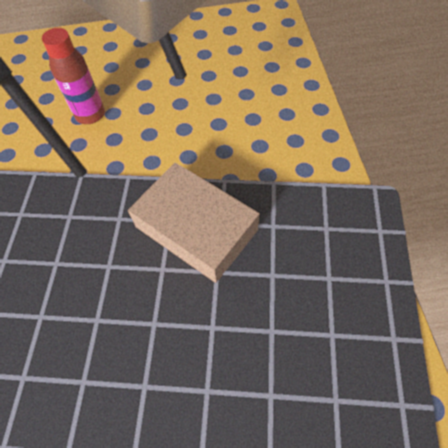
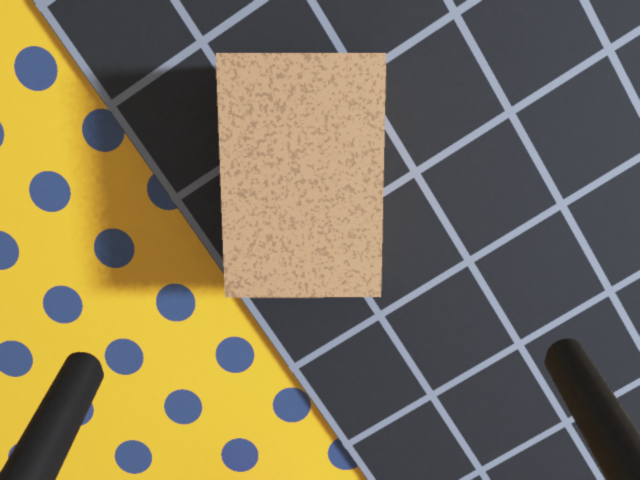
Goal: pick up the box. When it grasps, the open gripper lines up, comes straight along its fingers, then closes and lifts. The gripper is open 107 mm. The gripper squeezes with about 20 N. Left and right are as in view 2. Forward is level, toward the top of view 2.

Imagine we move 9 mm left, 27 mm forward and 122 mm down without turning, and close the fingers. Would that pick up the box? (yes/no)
yes
